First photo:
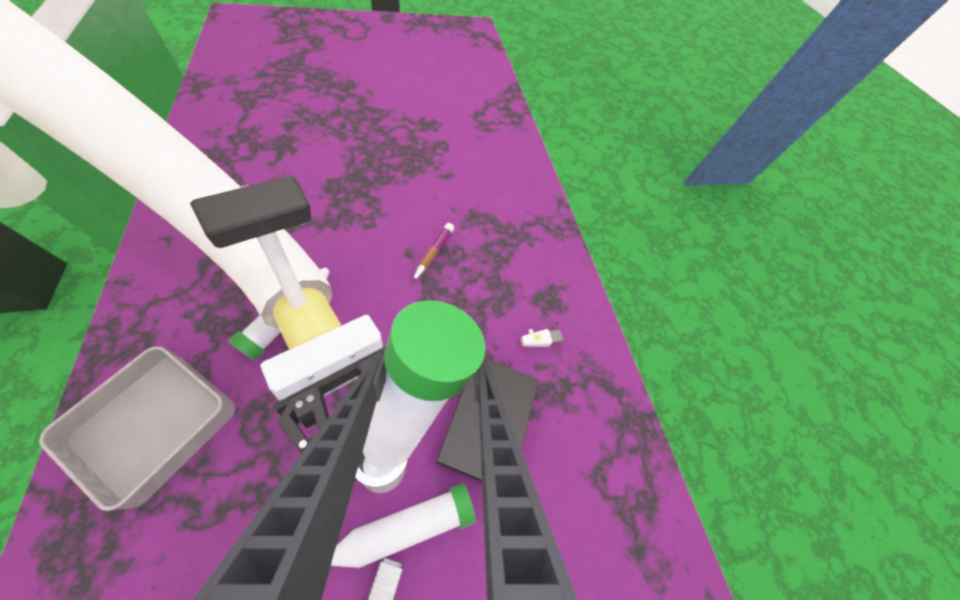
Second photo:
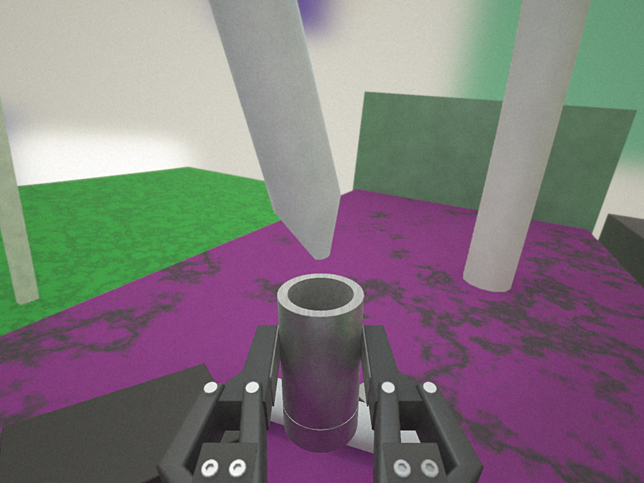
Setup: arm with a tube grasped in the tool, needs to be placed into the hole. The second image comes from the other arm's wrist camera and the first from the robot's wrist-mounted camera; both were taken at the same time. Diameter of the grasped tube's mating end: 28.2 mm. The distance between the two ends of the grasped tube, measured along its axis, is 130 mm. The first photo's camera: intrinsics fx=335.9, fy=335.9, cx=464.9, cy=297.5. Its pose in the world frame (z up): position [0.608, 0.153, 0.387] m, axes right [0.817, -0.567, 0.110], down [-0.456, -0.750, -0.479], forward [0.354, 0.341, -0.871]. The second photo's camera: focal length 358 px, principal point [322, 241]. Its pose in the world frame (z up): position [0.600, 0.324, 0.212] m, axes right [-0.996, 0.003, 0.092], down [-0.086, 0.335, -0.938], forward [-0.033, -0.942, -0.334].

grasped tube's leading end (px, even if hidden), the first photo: [381, 457]
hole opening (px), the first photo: [379, 453]
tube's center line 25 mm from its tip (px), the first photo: [388, 442]
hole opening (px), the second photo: [320, 292]
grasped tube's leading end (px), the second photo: [321, 255]
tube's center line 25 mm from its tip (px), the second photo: [307, 202]
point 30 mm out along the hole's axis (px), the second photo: [320, 227]
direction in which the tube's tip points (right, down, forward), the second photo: [0.23, 0.89, 0.39]
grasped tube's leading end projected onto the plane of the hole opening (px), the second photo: [321, 287]
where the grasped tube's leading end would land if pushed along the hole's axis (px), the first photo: [382, 460]
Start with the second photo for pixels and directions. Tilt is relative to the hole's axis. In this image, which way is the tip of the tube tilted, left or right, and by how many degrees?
Right, 14 degrees
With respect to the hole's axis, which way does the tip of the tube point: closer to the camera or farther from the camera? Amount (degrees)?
2° farther
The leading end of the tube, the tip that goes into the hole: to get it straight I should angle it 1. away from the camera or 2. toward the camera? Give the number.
2
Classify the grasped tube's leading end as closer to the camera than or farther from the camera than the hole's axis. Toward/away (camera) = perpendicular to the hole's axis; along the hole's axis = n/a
farther
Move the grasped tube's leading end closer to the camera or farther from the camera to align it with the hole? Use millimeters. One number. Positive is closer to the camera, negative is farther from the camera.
+5.2
